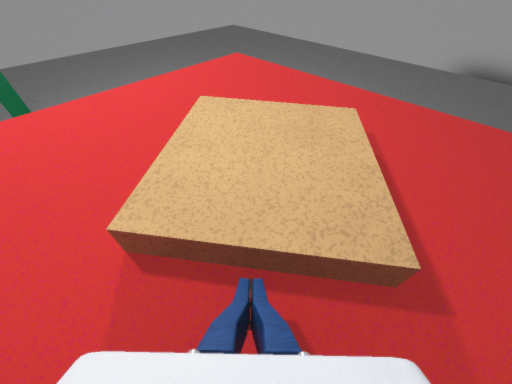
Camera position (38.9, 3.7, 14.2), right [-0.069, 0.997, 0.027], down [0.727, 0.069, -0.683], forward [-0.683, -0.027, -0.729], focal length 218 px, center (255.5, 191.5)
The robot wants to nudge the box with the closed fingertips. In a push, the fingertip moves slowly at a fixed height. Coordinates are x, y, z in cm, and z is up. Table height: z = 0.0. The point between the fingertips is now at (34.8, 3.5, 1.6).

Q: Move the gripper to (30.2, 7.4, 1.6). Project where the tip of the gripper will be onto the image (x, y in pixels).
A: (313, 228)

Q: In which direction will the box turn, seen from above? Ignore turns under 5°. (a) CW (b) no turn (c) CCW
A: c
